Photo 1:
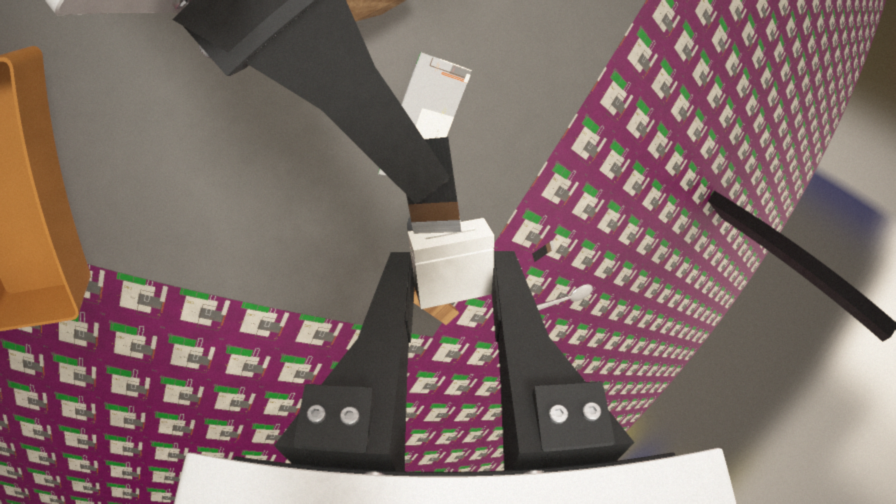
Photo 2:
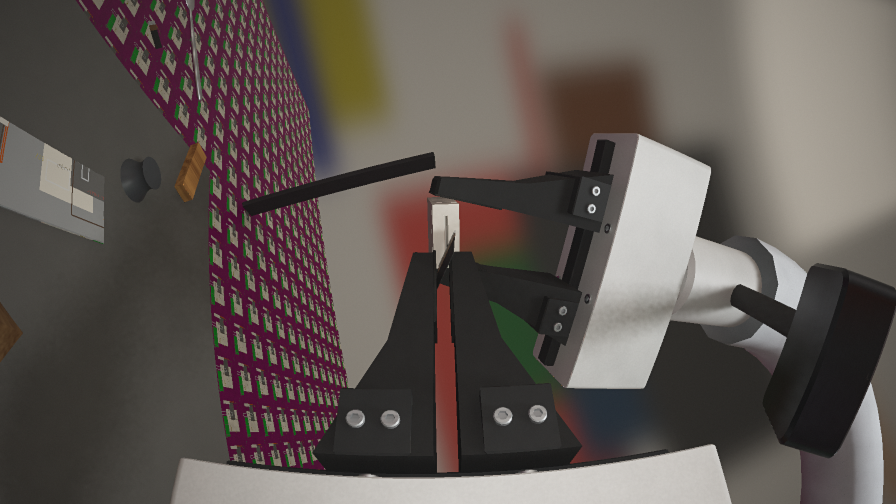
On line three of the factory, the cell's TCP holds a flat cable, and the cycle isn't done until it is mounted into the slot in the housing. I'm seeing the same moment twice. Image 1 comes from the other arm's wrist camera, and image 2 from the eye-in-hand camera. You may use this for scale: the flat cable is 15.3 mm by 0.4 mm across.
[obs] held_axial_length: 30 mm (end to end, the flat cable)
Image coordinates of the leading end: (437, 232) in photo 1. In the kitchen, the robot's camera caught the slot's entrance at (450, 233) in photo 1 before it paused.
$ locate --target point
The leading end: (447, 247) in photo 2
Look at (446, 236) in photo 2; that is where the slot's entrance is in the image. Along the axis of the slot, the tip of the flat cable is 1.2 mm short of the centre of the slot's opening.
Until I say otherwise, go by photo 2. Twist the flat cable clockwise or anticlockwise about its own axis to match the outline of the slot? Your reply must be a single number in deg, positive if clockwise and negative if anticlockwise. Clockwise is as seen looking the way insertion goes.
-24
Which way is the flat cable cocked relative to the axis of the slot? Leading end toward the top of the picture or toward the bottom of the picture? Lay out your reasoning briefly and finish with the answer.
Leading end at (447, 247)
20 mm back along its center line: (445, 264)
If it were straight, that would be at (454, 261)
The difference has a component of 3.3 px toward the bottom of the picture
At about 2.83 px/mm, that's 3.3 / 2.83 = 1.2 mm
Its rear end leans asin(1.2 / 20) = 3° that way, so its leading end points toward the top of the picture
Answer: Up
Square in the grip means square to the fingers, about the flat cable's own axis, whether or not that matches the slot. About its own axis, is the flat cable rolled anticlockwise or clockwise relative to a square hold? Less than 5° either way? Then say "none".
Clockwise
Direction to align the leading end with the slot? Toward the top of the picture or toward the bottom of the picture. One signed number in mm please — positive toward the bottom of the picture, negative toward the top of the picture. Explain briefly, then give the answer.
Leading end at (447, 247), slot at (446, 236)
Gap along the axis ≈ 1.2 mm
Pushed straight in, it lands at (446, 246)
Its miss has a component of 10.3 px toward the bottom of the picture
Scale that way ≈ 2.52 px/mm
Offset = 10.3 / 2.52 = 4.1 mm
Answer: -4.1
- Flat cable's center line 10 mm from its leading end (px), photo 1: (432, 203)
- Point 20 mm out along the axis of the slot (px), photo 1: (447, 176)
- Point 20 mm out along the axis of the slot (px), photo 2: (453, 248)
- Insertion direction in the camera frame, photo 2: [-0.13, -0.25, 0.96]
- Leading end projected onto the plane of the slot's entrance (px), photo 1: (437, 235)
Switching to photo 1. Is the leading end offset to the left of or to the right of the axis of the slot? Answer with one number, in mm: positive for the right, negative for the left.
-4.0
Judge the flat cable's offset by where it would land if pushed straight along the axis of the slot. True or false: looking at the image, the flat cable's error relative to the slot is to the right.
False
